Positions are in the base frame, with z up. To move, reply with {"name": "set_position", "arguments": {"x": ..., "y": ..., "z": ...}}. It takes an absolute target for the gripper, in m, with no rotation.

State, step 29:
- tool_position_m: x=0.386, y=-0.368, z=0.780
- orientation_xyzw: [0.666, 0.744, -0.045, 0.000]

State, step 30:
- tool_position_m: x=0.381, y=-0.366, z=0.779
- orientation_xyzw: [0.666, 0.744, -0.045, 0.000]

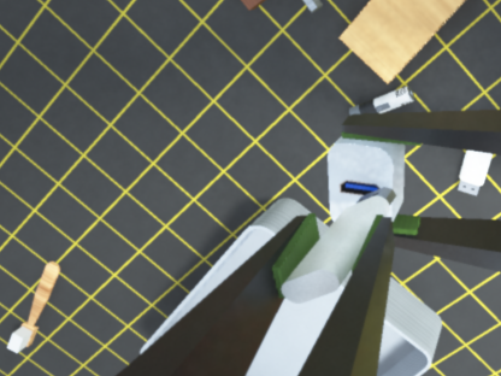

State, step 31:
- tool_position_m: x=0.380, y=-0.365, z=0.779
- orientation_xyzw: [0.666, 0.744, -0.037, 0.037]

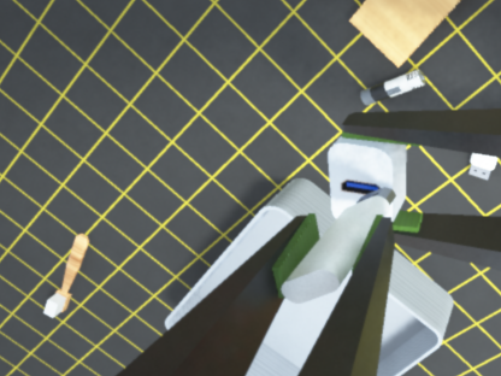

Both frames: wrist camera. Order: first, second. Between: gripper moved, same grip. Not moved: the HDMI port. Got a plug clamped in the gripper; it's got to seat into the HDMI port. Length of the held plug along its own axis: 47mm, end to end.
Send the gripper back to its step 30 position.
{"name": "set_position", "arguments": {"x": 0.381, "y": -0.366, "z": 0.779}}
